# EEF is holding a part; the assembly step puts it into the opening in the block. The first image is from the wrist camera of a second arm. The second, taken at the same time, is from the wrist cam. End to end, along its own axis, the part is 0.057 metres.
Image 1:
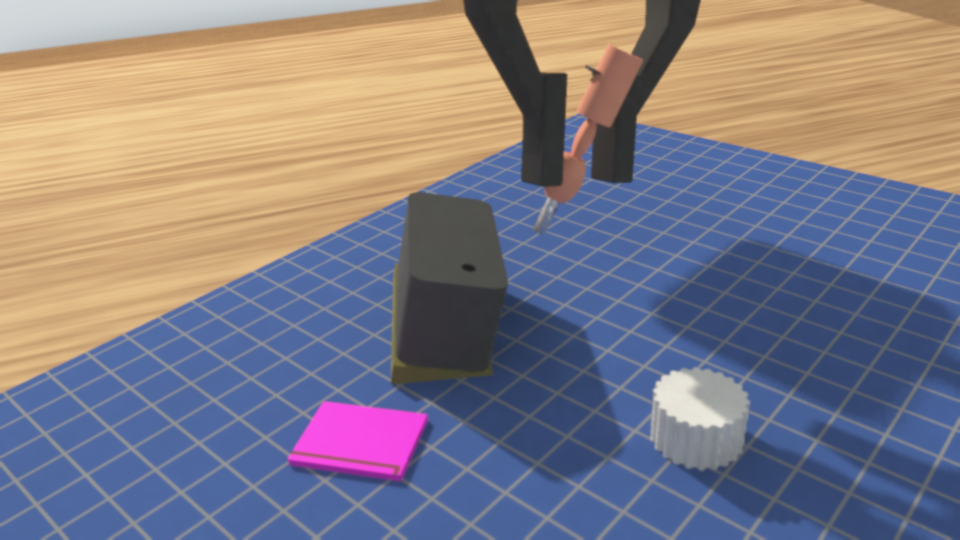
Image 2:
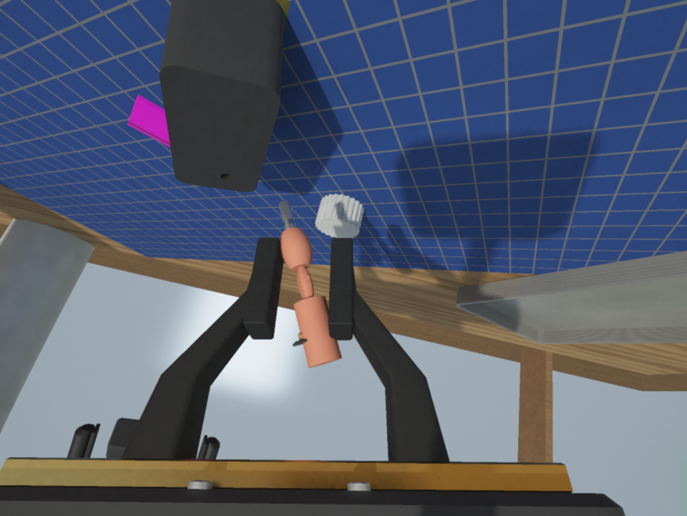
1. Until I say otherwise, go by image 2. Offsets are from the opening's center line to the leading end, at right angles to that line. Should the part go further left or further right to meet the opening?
left
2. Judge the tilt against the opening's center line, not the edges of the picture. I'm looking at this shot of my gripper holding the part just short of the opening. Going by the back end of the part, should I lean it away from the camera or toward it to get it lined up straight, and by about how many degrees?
Away from the camera, 5.3°
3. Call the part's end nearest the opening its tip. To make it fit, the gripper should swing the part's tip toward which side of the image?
Right
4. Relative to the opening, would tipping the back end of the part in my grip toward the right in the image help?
No
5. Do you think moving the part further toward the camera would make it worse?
Yes
